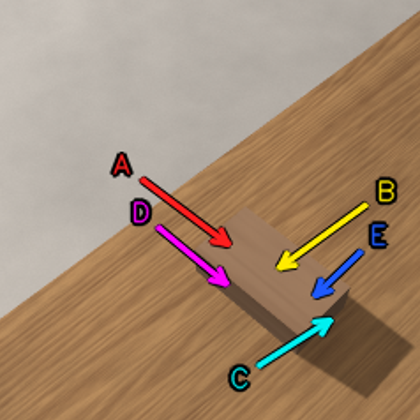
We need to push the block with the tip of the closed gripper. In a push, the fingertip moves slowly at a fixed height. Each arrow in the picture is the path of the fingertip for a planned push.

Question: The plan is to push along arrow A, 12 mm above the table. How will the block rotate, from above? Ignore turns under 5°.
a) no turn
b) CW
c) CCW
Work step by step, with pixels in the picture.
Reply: The push goes from (142, 180) to (228, 244).
In the picture, it goes mostly right.
The center of mass is at (270, 278). Projected to the push's height, it's at (270, 273).
The push's line passes through the center of mass.
Pushing right, through the center of mass, slides it with almost no turn.
Answer: a
